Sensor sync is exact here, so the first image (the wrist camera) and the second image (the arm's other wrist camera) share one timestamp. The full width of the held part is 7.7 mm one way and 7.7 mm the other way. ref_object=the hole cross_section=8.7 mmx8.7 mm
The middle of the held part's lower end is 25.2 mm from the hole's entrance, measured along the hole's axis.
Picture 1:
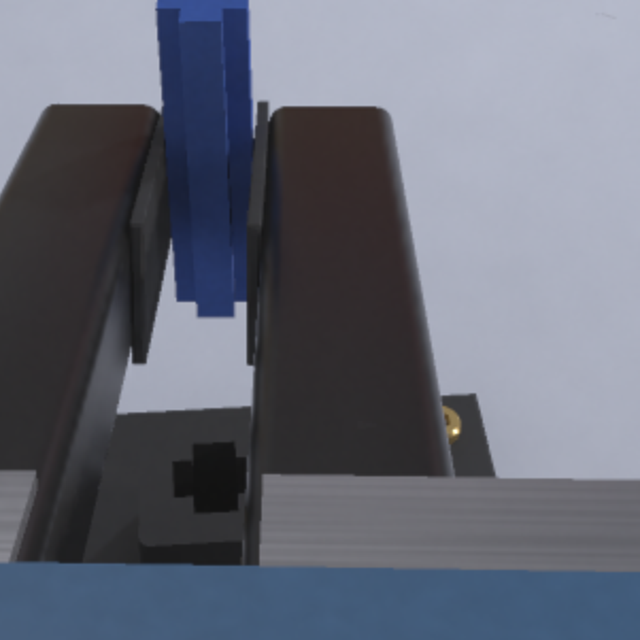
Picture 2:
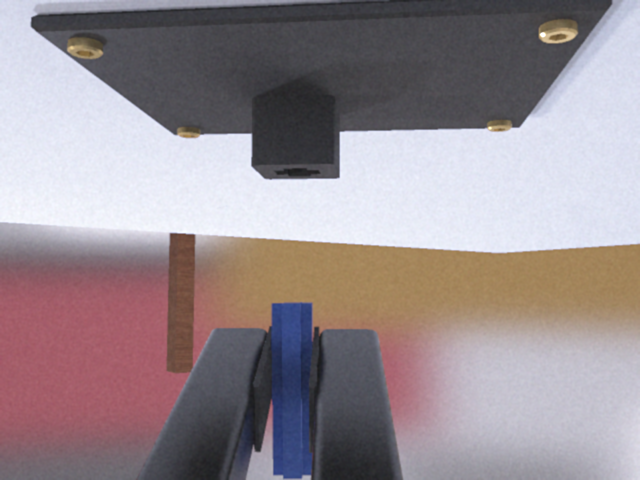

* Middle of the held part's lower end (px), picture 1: [217, 289]
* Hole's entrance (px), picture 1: [215, 476]
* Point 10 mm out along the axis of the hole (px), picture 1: [212, 408]
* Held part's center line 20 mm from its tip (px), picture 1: [208, 115]
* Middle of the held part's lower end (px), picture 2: [292, 303]
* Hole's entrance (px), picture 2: [297, 172]
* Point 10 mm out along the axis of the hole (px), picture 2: [297, 223]
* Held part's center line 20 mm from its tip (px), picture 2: [293, 408]
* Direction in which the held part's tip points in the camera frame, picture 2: [-0.01, -1.00, 0.05]
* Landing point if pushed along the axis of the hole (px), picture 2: [293, 173]
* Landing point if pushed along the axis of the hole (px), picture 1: [224, 470]

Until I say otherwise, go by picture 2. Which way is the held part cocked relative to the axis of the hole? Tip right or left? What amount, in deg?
1° left

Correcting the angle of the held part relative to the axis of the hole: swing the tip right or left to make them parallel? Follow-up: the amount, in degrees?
1° right

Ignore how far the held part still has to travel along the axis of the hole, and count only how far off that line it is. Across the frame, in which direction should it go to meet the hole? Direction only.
right

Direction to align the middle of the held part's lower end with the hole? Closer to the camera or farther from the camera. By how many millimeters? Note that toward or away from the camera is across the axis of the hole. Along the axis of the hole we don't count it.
0.9 mm closer

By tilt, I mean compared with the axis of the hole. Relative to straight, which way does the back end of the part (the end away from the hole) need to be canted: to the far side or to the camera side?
Camera side

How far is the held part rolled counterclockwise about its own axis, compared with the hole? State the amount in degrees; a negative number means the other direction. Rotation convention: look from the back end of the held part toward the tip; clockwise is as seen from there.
-5

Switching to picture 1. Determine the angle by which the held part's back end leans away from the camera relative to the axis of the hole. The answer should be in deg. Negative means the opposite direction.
2

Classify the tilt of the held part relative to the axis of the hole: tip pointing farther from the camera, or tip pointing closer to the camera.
Closer
